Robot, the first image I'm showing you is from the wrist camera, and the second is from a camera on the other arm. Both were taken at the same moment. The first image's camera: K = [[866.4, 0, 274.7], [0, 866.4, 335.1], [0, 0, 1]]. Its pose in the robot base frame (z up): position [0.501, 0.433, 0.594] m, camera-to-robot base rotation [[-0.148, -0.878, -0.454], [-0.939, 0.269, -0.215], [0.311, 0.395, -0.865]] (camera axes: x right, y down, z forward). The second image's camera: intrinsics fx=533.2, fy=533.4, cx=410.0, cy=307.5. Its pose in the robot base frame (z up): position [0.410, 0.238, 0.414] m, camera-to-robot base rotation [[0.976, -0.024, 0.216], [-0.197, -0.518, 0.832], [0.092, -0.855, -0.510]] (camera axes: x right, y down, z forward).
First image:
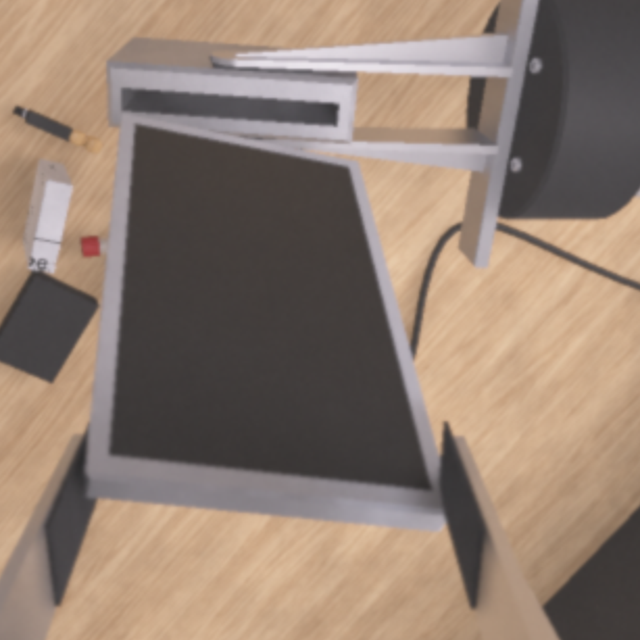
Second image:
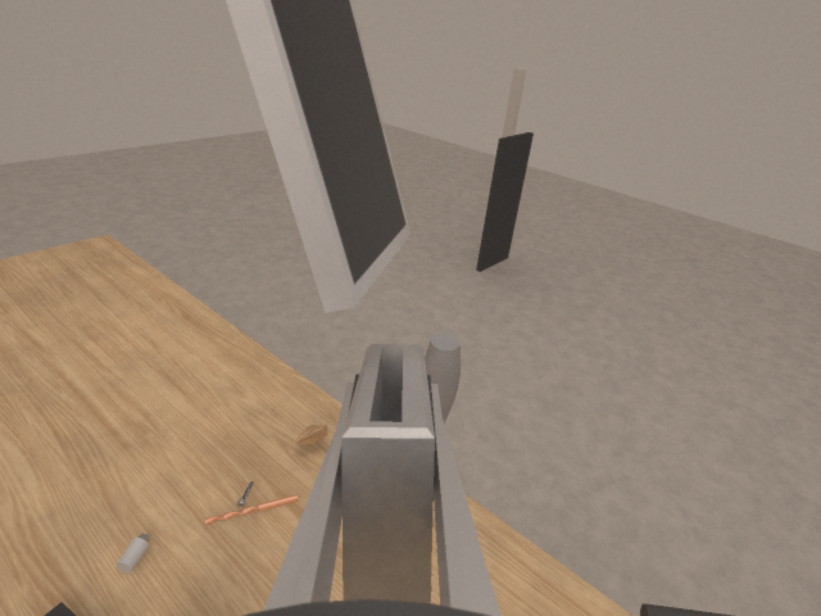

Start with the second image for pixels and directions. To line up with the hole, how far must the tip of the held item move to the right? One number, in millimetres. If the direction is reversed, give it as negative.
3.8

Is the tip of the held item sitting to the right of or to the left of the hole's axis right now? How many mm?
Left, 3.8 mm

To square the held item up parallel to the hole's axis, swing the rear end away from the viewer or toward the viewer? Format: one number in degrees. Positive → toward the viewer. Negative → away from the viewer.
-7

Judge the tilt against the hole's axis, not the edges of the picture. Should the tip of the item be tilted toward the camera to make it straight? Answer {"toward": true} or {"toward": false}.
{"toward": true}

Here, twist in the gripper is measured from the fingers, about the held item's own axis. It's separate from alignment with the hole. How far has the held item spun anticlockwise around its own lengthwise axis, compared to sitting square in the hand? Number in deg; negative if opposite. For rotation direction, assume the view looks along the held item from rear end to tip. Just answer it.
-16

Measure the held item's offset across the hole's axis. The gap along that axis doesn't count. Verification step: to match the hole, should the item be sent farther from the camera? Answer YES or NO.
YES

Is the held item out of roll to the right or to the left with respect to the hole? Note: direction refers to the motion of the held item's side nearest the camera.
Left
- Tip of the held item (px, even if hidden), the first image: x=241, y=147
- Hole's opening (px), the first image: x=229, y=107
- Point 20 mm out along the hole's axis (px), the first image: x=224, y=122
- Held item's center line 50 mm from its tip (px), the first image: x=250, y=249
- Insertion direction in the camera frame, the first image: [0.04, -0.46, 0.88]
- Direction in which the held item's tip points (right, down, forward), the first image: [-0.08, -0.68, 0.73]
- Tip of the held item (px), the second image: x=377, y=268
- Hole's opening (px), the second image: x=389, y=375
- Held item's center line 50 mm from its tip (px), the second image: x=326, y=83
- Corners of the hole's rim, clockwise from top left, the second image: x=382, y=346, x=403, y=346, x=401, y=422, x=369, y=421
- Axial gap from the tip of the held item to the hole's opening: 34.1 mm
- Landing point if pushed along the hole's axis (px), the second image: x=377, y=382
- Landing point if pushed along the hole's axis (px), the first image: x=249, y=119

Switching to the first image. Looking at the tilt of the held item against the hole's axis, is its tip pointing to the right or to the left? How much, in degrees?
Left, 7°
